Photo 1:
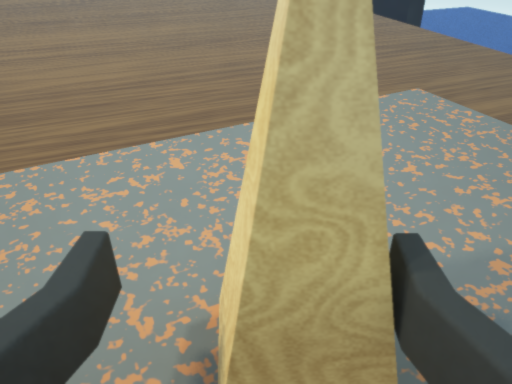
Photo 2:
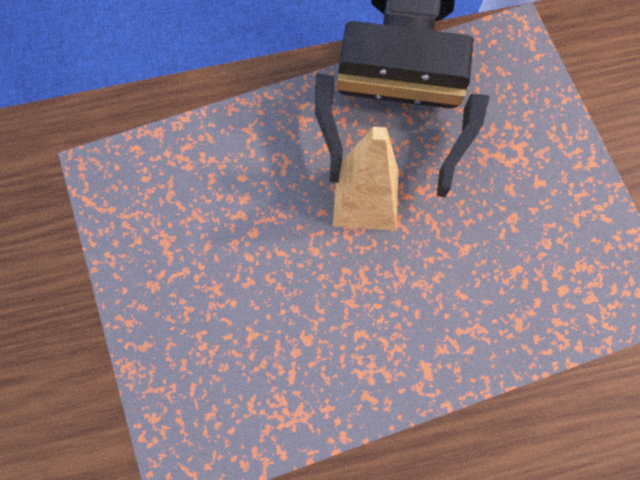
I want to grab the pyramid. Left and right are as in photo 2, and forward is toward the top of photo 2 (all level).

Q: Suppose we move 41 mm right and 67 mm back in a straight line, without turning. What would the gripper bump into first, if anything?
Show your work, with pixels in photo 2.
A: Path of the gripper's tip: [388, 184] to [444, 266]
Height above the table: 42 mm to 42 mm
After 3 mm, a finger hits the pyramid at [343, 161].
Answer: The pyramid
